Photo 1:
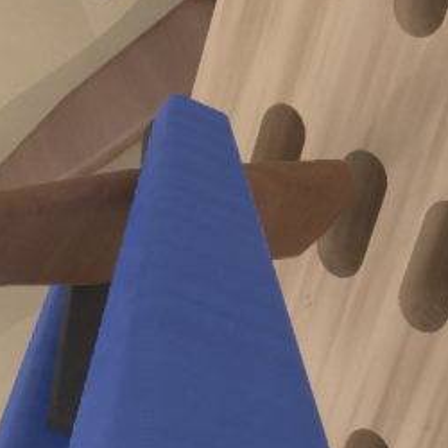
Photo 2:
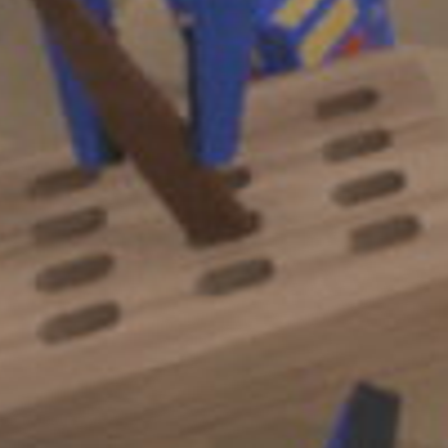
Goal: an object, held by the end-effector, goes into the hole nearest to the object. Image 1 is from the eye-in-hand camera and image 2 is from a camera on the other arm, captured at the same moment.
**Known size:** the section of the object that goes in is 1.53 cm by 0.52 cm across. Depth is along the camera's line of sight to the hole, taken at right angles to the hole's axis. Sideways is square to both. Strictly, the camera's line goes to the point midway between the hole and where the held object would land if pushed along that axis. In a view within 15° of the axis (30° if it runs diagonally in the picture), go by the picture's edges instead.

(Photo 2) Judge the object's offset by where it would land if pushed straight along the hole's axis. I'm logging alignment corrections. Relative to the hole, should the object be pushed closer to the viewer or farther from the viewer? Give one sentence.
It should be pushed farther from the viewer.

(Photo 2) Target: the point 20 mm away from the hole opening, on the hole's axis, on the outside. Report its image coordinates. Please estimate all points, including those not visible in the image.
(199, 175)

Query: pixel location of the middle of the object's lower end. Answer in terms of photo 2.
(226, 236)

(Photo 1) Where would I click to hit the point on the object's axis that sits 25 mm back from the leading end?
(207, 218)

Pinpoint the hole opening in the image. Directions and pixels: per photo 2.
(224, 229)

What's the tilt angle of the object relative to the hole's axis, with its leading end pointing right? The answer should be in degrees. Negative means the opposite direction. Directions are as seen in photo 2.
+7.1

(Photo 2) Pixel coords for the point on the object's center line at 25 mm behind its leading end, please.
(180, 173)

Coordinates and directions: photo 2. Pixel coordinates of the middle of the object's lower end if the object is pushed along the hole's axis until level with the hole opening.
(227, 238)

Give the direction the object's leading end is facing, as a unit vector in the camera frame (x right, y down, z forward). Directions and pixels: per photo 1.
[0.62, -0.01, 0.79]

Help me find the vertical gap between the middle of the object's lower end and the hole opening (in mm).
0.7

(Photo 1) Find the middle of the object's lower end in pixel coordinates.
(331, 207)

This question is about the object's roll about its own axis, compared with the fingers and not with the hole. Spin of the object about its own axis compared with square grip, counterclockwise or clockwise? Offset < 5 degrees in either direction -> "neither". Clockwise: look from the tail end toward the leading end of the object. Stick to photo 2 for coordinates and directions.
neither

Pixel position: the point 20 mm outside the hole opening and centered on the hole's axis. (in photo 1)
(249, 243)

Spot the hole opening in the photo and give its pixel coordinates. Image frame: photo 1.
(351, 214)

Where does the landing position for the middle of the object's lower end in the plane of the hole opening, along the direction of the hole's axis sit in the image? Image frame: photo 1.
(335, 206)

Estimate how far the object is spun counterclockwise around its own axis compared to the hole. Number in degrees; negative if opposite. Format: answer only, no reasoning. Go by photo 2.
-16.5

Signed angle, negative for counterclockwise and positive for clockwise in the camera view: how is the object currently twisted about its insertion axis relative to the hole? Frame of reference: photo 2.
16.5°

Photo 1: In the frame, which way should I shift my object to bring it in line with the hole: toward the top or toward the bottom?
bottom

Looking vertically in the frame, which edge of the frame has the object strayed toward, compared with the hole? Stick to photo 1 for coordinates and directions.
The top edge
